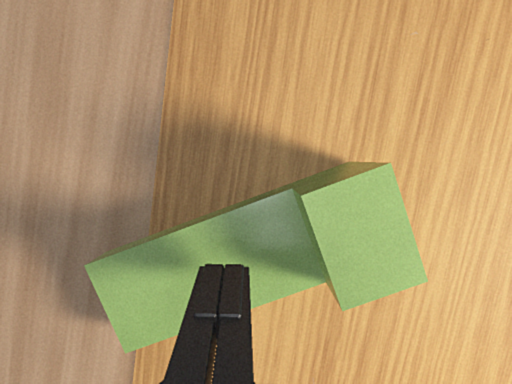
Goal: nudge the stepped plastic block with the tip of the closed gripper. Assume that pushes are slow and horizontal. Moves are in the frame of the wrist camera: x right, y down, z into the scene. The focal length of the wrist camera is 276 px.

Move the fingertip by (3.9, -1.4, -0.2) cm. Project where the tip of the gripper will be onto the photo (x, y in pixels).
(335, 240)

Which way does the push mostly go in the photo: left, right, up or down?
right

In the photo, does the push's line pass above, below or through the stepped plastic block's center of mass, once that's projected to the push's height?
Through it

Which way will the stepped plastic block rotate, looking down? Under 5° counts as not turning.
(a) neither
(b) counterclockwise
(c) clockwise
a
